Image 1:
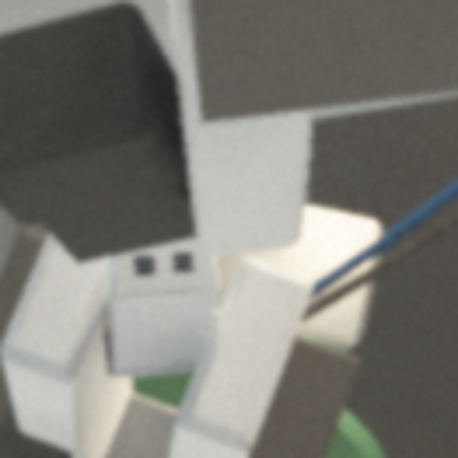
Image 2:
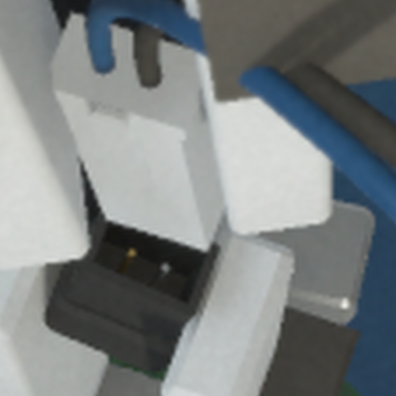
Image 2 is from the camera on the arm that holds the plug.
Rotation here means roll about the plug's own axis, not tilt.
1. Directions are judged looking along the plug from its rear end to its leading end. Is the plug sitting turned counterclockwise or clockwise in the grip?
Clockwise

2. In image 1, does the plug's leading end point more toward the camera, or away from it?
Toward

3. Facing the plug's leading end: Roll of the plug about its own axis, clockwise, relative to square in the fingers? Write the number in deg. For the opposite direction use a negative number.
-27.4

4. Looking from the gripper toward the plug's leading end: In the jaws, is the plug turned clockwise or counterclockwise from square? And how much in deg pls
Clockwise, 27.4°

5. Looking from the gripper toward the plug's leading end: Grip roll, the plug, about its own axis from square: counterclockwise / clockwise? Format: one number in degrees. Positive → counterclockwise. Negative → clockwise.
-27.4
